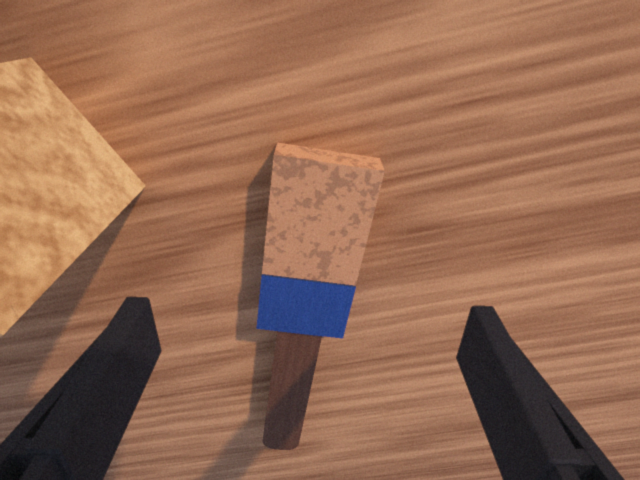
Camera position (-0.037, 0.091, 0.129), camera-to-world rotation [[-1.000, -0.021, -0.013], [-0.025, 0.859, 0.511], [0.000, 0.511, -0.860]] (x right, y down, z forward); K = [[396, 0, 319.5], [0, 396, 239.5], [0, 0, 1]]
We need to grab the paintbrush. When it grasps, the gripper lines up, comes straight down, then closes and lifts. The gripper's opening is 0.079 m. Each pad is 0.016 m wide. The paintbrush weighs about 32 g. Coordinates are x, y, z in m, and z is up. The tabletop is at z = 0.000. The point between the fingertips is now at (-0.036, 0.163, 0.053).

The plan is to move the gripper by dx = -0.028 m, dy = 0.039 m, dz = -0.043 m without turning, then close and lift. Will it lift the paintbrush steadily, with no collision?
No.

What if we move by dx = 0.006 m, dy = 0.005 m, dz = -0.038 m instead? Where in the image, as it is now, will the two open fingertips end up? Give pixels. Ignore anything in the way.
(181, 258) and (409, 264)

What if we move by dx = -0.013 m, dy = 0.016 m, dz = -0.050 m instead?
(243, 266) and (447, 272)
